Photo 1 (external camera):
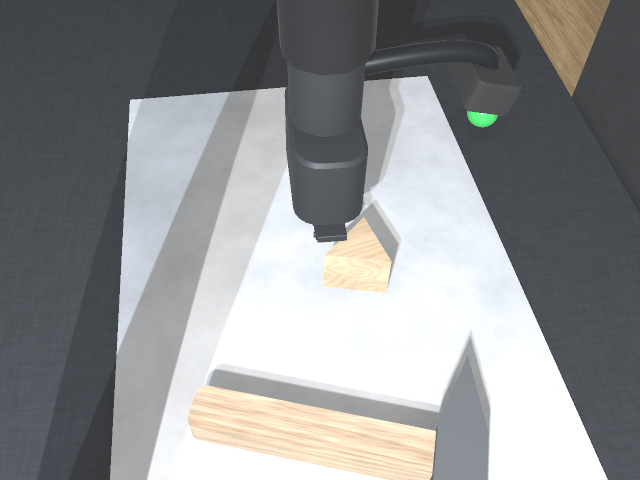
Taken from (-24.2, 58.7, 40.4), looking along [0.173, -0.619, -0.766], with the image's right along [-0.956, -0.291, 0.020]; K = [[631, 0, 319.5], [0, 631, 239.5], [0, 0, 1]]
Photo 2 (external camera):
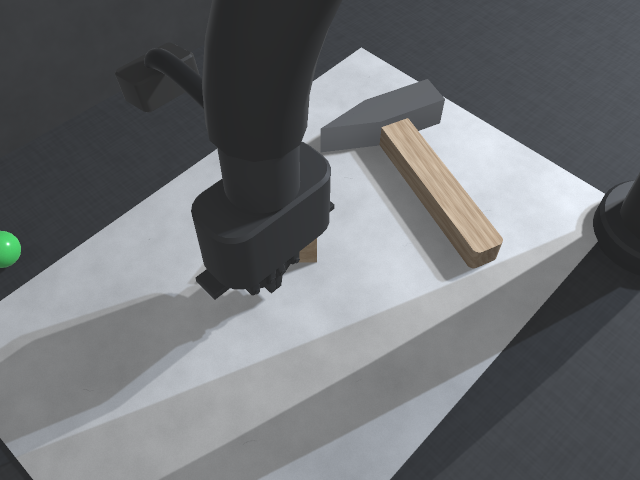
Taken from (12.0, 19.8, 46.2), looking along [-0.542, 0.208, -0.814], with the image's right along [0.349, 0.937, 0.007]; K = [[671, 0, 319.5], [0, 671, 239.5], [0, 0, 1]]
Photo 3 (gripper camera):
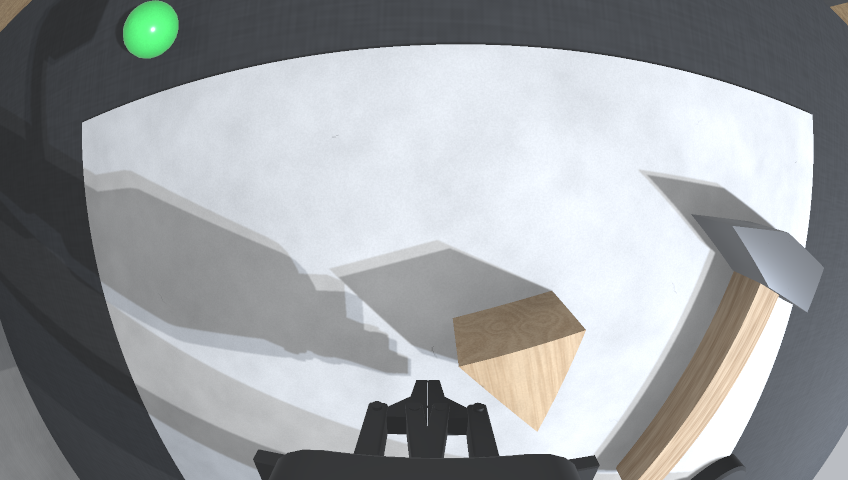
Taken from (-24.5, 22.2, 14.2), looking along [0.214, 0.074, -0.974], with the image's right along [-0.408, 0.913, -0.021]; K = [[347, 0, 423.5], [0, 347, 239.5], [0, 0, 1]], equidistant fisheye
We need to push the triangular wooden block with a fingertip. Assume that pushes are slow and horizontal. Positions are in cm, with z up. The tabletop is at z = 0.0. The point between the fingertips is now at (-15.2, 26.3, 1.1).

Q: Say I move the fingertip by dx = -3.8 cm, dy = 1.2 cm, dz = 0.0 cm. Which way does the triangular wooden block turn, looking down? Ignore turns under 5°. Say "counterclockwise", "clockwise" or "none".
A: clockwise

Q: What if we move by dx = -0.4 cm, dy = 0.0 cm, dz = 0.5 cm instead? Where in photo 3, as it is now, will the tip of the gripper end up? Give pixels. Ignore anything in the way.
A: (431, 389)
